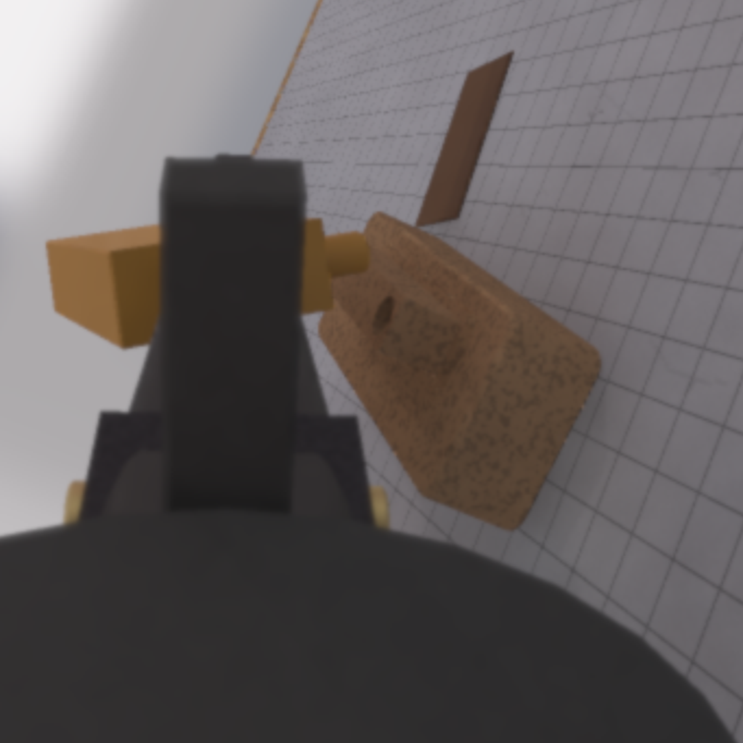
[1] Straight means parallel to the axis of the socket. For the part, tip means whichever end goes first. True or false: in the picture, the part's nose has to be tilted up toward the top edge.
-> False
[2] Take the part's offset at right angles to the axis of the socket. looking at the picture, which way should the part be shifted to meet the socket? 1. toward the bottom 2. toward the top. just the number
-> 1
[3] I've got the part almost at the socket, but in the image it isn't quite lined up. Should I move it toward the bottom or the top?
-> bottom
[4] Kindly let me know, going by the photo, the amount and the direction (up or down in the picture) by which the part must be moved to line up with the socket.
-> Down, 3.2 mm
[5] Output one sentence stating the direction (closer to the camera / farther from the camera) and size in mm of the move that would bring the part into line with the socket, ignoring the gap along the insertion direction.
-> Move it 6.3 mm farther from the camera.
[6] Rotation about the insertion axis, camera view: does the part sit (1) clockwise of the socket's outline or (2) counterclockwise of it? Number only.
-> 2
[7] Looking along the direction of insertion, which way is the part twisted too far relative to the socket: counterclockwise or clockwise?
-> counterclockwise
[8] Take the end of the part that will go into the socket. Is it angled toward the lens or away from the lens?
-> Away from the lens
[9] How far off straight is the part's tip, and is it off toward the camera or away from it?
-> 11°, away from the camera
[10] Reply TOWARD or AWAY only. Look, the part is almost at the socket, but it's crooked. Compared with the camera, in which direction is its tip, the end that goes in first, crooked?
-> AWAY
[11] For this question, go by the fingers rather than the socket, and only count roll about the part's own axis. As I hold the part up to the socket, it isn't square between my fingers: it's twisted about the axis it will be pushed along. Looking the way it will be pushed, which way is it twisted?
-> Counterclockwise
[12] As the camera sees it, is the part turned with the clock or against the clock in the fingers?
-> against
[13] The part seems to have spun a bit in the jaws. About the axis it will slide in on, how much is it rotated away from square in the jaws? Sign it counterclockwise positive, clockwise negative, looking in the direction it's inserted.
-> 24°
